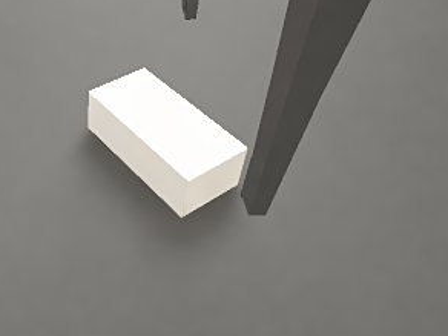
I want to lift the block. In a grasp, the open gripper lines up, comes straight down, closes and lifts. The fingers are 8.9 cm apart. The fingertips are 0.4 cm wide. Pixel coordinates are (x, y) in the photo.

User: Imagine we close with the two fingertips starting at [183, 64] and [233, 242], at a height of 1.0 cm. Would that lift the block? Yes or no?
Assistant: No
